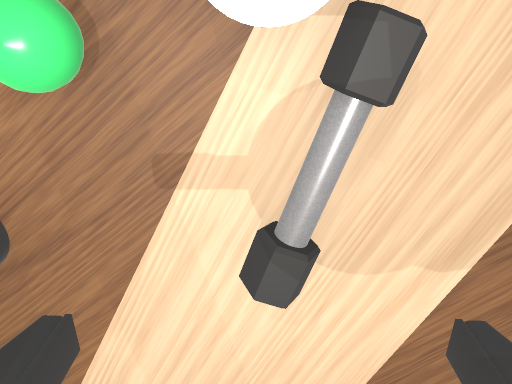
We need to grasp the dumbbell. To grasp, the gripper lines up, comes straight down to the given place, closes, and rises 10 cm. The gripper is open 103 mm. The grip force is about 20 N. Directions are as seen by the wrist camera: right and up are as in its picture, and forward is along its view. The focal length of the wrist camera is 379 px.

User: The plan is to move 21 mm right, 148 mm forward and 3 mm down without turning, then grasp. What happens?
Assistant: It slips out of the fingers as they lift.

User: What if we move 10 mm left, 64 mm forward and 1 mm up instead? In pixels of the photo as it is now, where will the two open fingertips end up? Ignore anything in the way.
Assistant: (121, 276) and (352, 278)

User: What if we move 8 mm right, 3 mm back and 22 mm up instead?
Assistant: (100, 254) and (485, 258)

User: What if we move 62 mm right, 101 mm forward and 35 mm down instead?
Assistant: (278, 327) and (468, 330)

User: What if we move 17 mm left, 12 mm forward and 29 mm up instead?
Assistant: (40, 222) and (372, 224)

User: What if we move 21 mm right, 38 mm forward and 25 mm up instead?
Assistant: (179, 229) and (454, 232)

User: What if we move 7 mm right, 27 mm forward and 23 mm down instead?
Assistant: (133, 368) and (428, 373)

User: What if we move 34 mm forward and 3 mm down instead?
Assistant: (120, 305) and (401, 309)
